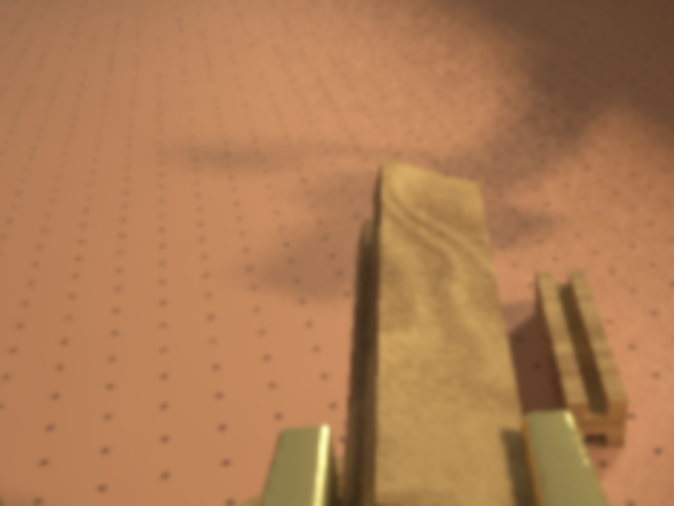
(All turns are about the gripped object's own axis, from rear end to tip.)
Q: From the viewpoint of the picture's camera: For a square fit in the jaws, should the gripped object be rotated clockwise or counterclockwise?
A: Counterclockwise

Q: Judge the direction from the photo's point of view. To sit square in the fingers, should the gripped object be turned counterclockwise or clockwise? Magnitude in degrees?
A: Counterclockwise, 19°

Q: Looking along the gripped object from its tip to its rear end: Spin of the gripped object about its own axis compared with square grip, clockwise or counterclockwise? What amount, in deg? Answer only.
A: Counterclockwise, 19°

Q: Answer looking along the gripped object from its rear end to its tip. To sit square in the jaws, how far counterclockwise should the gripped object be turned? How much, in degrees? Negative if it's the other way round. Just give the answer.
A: 19
